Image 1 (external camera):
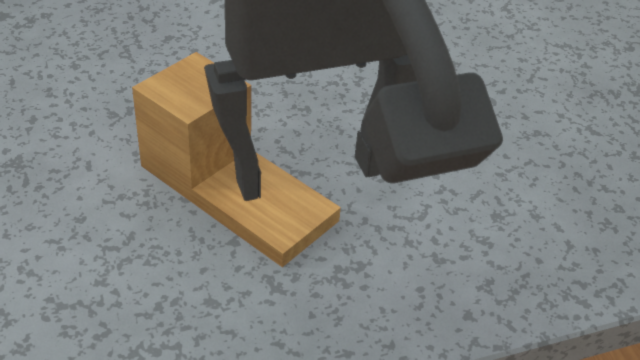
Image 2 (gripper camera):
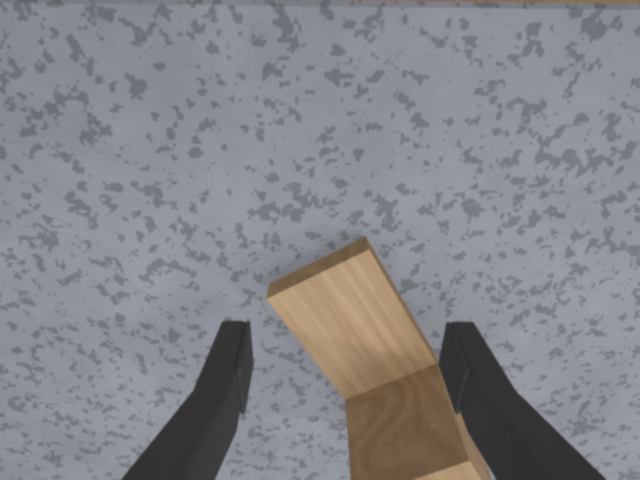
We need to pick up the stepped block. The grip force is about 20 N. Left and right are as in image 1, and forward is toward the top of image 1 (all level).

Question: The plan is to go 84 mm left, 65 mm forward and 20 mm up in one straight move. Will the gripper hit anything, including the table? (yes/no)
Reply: no
